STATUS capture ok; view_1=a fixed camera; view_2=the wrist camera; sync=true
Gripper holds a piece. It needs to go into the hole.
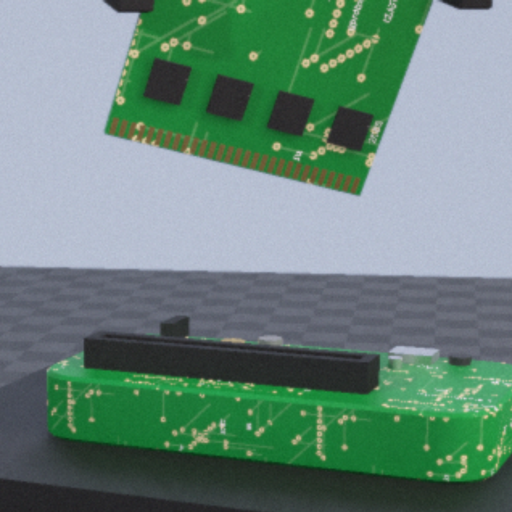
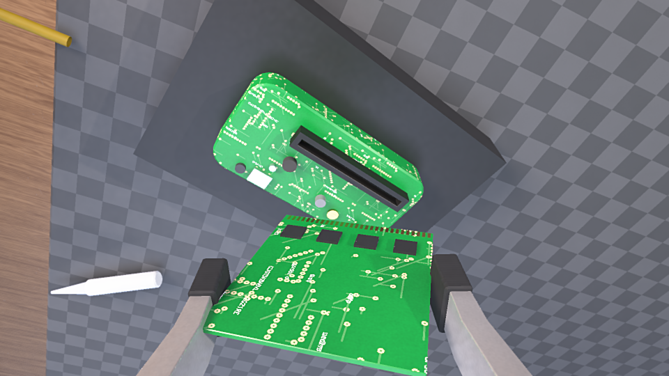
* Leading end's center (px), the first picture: (234, 165)
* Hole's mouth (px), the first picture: (227, 345)
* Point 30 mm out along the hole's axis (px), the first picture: (228, 210)
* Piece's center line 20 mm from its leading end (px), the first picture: (264, 76)
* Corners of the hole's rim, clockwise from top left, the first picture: (99, 336), (106, 333), (363, 355), (359, 358)
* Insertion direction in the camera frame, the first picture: [0.01, 0.97, 0.23]
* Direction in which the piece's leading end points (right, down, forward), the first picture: [-0.29, 0.88, 0.38]
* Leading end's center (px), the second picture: (356, 225)
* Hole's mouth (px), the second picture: (352, 175)
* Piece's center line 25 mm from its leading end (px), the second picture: (343, 257)
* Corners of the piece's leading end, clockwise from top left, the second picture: (288, 214), (430, 232), (430, 236), (288, 218)
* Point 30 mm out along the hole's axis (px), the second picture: (356, 214)
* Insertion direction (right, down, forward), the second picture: [-0.01, -0.59, 0.81]
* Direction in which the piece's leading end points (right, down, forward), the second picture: [0.25, -0.37, 0.89]
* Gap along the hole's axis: 40.2 mm
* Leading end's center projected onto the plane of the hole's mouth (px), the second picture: (351, 170)
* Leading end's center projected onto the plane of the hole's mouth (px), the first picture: (233, 348)
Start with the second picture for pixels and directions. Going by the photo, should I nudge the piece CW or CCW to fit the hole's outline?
Nudge it 37° CW.
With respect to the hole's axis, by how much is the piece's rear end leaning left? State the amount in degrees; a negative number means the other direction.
13
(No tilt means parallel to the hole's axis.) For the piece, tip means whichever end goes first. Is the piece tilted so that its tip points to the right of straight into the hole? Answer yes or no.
yes
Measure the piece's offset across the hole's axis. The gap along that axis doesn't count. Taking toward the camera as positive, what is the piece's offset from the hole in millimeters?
2.9 mm
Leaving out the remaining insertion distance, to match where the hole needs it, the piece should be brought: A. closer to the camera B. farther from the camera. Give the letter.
B
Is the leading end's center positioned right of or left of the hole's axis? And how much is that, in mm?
0.2 mm left
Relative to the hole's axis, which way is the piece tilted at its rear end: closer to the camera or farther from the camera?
Closer
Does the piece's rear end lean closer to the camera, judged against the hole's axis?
Yes
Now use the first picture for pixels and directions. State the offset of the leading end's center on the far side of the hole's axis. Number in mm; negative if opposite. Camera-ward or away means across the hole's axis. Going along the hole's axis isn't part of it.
-2.6
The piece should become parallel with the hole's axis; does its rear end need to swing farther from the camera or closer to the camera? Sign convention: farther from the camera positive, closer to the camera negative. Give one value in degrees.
9
